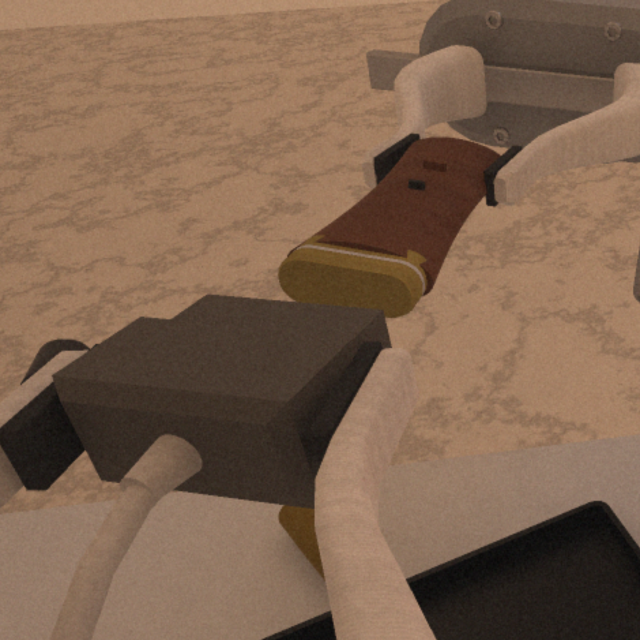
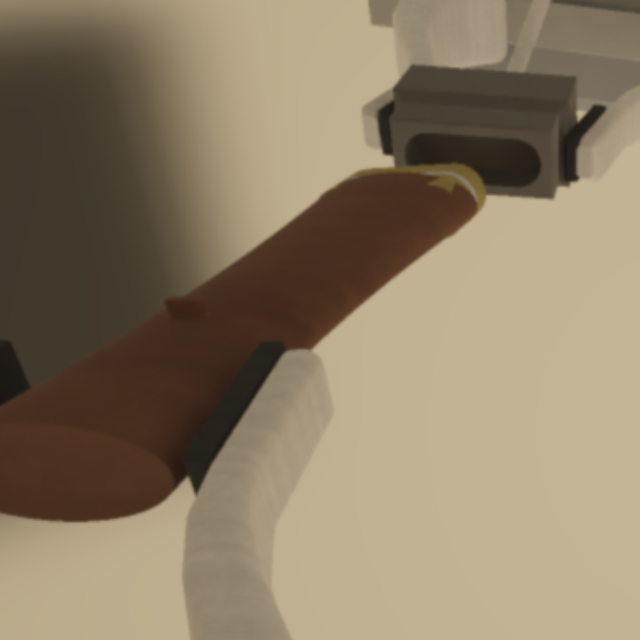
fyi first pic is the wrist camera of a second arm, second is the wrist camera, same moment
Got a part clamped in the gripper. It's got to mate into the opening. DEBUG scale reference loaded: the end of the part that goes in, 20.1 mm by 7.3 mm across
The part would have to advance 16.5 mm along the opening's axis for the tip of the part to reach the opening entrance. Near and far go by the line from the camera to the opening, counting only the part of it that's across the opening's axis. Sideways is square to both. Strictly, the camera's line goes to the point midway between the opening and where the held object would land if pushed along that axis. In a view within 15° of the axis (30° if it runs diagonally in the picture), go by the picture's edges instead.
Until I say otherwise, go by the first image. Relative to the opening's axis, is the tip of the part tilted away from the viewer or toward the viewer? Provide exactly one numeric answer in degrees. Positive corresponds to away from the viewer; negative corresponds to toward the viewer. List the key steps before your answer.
Tip at (345, 289)
50 mm back along its center line: (434, 188)
If it were straight, that would be at (476, 175)
The difference has a component of 38.0 px away from the viewer
At about 4.31 px/mm, that's 38.0 / 4.31 = 8.8 mm
Its back end leans asin(8.8 / 50) = 10° that way, so its tip points toward the viewer
So: -10

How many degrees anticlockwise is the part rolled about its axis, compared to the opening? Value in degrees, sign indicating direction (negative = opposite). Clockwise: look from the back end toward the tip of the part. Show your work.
Across its tip, its midline runs from (279, 278) to (410, 300)
Matched to the opening, that would run from (281, 289) to (409, 289)
So it's rolled about 10° anticlockwise
So: 10

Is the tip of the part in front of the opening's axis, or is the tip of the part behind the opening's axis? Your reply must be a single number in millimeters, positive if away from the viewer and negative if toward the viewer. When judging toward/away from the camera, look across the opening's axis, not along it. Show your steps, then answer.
The first image: tip at (345, 289), opening at (306, 339)
The second image: tip at (418, 191), opening at (473, 160)
Let g be the gap along the axis, d the offset away from the first image's camera, and s the offset downward in the first image
s ≈ -1.5 mm
In the first image it looks 8.9 mm out along the axis: 0.72 g - 0.7 d - 0.01 s = 8.9
In the second image it looks -4.5 mm across the axis (right is positive): -0.98 d + 0.2 s = -4.5
Solving: g = 16.5 mm, d = 4.3 mm
So: 4.3

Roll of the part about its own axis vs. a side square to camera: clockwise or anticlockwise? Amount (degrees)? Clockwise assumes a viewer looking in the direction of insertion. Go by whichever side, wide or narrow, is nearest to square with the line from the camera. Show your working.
Across its tip, its midline runs from (279, 278) to (410, 300)
Square to the camera, that would run from (289, 245) to (398, 331)
So it's rolled about 35° clockwise
So: Clockwise, 35 deg

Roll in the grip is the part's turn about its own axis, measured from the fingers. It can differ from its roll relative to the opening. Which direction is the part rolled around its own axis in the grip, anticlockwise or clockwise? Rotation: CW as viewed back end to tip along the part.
Anticlockwise
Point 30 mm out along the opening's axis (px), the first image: (412, 244)
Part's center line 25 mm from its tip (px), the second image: (331, 257)
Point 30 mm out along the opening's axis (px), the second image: (430, 245)
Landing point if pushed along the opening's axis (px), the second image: (443, 148)
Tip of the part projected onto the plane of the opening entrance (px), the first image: (279, 346)
